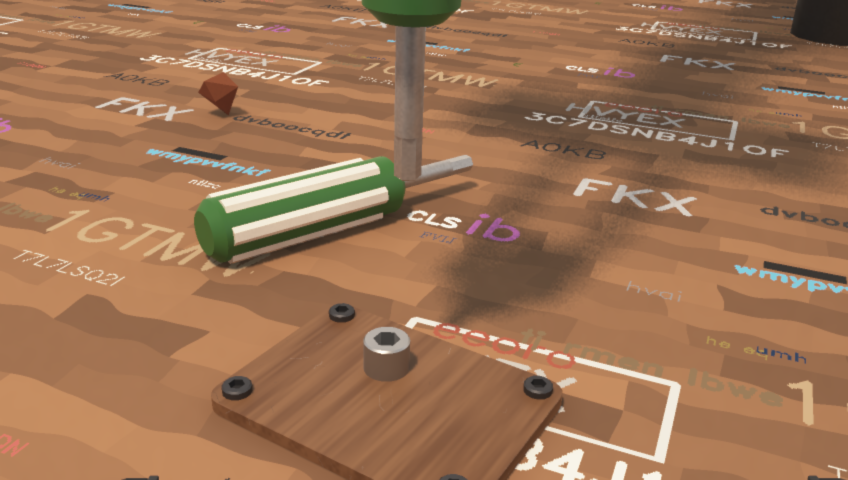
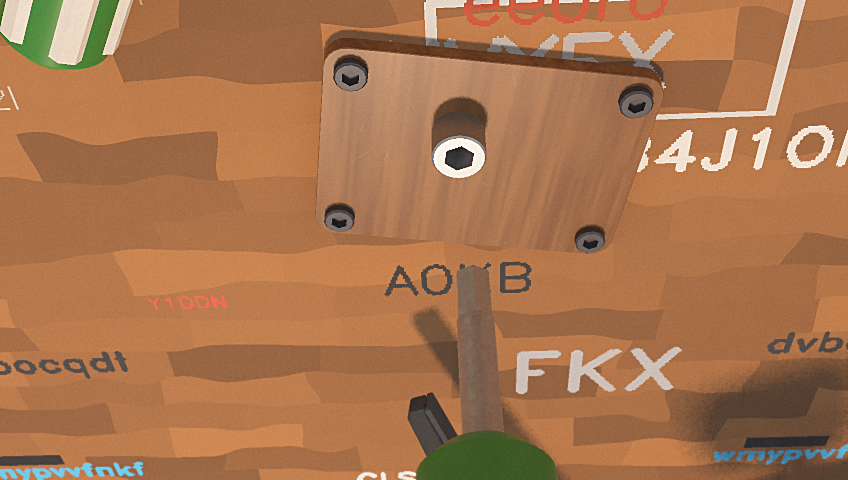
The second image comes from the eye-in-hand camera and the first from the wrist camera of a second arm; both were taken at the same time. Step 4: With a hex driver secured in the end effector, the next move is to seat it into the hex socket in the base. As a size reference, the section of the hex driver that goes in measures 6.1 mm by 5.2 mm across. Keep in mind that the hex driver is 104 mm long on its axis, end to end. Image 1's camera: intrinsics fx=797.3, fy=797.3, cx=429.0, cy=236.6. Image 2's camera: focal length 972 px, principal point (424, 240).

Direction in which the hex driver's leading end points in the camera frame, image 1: [-0.03, 0.88, 0.48]
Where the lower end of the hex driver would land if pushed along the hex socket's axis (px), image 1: (404, 324)
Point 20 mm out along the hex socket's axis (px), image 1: (387, 263)
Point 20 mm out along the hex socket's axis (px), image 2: (462, 228)
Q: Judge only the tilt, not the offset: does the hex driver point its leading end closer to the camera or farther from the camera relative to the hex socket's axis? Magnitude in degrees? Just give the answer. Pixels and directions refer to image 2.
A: Closer, 1.8 deg
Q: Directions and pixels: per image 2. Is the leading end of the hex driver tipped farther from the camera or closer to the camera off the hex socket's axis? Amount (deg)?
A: Closer, 1.8 deg
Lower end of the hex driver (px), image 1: (407, 176)
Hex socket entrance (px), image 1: (386, 338)
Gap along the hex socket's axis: 38.7 mm
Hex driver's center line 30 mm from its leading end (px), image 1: (410, 40)
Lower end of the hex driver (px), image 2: (472, 275)
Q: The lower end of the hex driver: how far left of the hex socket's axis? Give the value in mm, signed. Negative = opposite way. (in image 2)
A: -1.4
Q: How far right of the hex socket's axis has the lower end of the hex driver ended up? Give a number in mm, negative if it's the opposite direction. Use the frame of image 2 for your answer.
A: 1.4
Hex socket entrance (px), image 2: (459, 158)
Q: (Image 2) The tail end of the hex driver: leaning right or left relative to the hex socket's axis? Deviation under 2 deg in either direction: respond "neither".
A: neither
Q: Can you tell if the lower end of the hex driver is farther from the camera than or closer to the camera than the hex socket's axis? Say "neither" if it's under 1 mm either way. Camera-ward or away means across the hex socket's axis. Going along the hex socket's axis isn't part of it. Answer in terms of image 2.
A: Closer
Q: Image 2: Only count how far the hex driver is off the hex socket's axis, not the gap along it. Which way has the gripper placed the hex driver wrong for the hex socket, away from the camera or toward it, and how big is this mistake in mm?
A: Toward the camera, 7.1 mm.
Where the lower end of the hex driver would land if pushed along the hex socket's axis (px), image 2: (465, 130)
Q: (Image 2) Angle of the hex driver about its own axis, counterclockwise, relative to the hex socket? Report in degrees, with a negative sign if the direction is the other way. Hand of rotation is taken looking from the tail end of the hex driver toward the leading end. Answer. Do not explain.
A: 6.7
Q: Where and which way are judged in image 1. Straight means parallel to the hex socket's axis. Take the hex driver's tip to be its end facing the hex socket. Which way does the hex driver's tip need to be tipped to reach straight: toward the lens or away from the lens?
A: Toward the lens, by 2.0°.
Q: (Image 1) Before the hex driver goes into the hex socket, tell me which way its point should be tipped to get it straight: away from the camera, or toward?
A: Toward
